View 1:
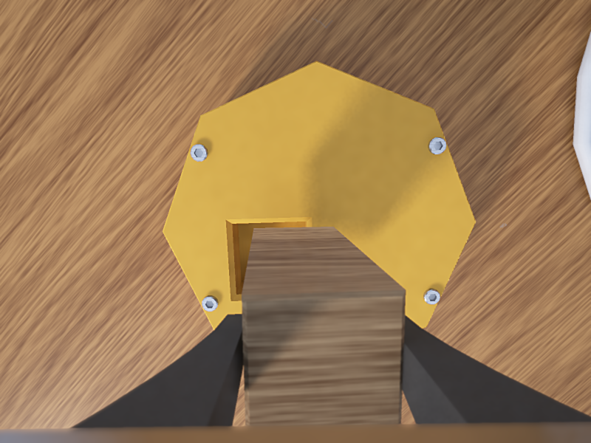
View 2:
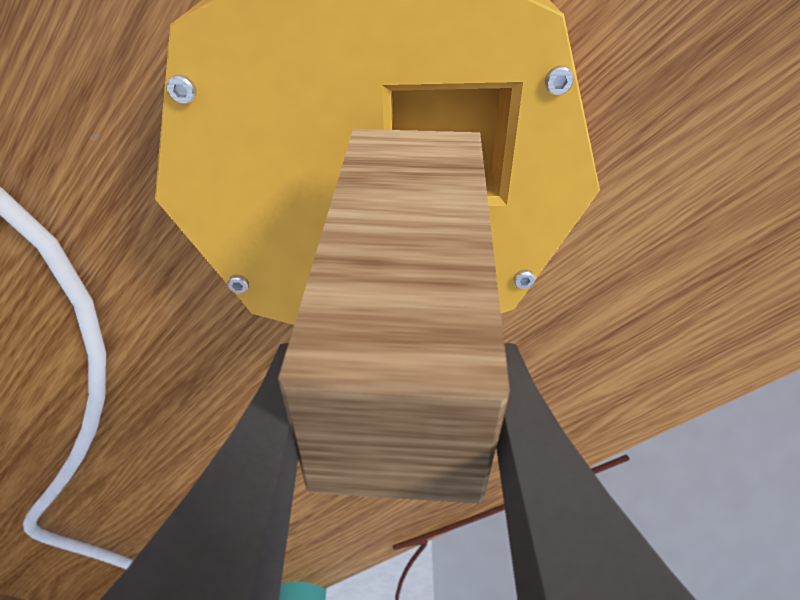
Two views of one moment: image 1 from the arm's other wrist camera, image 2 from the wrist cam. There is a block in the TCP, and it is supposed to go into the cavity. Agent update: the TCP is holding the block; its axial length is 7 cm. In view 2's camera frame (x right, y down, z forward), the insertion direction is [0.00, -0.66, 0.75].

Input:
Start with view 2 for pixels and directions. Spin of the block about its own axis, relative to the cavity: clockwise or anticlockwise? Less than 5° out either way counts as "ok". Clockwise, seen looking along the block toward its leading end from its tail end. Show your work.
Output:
Across its leading end, its midline runs from [360, 183] to [470, 186]
Matched to the cavity, that would run from [360, 184] to [470, 185]
So it's rolled about 1° clockwise
So: ok
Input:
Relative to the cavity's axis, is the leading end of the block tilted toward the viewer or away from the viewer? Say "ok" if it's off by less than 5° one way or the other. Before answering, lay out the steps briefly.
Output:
If it were straight, the block would be seen about 28° from end-on
It's seen about 30° from end-on
Its tail end leans 30 - 28 = 2° away from the viewer, so its leading end points toward the viewer
So: ok
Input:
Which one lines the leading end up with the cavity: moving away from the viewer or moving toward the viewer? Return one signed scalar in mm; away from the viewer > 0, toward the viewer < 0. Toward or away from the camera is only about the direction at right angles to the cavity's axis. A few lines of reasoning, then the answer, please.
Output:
View 2: leading end at [415, 185], cavity at [449, 150]
View 1: leading end at [294, 265], cavity at [270, 259]
Let g be the gap along the axis, d the offset away from view 2's camera, and s the offset to the right in view 2
s ≈ -9.2 mm
In view 2 it looks 6.1 mm out along the axis: 0.43 g + 0.9 d + 0.07 s = 6.1
In view 1 it looks 0.4 mm out along the axis: 0.28 g - 0.9 d + 0.32 s = 0.4
Solving: g = 14.2 mm, d = 0.7 mm
So: -0.7
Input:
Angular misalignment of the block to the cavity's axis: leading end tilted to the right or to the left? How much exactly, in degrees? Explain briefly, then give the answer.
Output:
Leading end at [415, 185]
50 mm back along its center line: [402, 342]
If it were straight, that would be at [422, 336]
The difference has a component of 21.6 px to the left
At about 6.16 px/mm, that's 21.6 / 6.16 = 3.5 mm
Its tail end leans asin(3.5 / 50) = 4° that way, so its leading end points to the right
So: 4° right
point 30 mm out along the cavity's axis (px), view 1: [265, 286]
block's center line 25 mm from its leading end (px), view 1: [300, 288]
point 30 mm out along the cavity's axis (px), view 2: [460, 212]
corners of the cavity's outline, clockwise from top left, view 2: [390, 93], [513, 90], [500, 199], [394, 201]
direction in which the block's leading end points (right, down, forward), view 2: [0.07, -0.68, 0.73]
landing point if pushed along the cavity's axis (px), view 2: [413, 157]
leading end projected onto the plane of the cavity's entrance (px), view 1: [293, 254]
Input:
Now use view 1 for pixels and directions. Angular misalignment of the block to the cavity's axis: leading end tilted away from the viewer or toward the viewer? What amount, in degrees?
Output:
2° away
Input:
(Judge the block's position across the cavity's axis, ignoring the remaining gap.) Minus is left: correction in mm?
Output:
-8.8 mm
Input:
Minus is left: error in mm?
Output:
8.8 mm
